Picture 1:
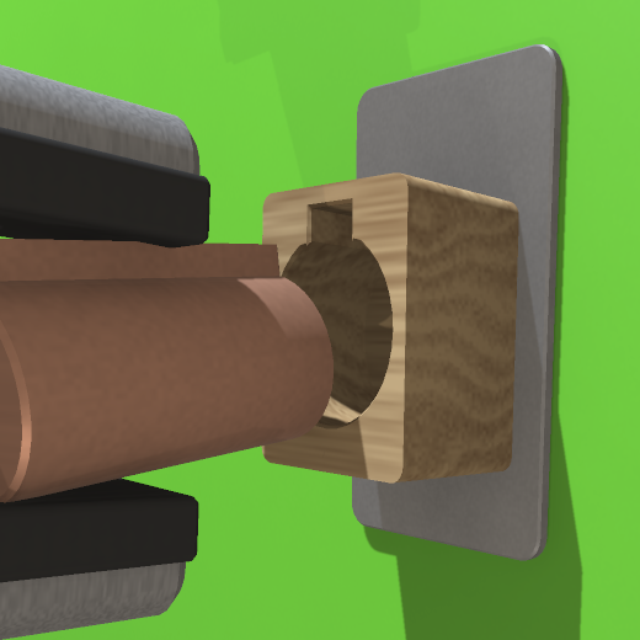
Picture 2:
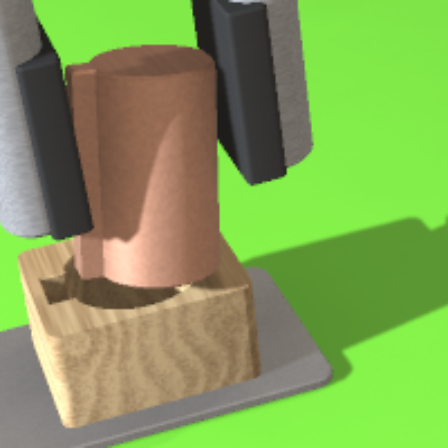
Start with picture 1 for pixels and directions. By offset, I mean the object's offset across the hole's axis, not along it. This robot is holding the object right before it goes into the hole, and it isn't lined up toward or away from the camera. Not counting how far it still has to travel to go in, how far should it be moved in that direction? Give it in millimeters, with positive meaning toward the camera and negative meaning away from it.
+6.4 mm

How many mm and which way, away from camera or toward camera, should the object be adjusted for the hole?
6.4 mm toward the camera.

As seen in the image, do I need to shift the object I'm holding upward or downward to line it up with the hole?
upward

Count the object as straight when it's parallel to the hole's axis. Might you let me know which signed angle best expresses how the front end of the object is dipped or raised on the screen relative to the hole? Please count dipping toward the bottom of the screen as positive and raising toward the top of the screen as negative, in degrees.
-7°

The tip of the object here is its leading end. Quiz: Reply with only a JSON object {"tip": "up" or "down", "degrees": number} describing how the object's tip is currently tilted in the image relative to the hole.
{"tip": "up", "degrees": 7}

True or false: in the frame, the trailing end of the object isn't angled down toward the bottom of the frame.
False

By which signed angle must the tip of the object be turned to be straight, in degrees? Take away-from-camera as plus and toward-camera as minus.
-8°
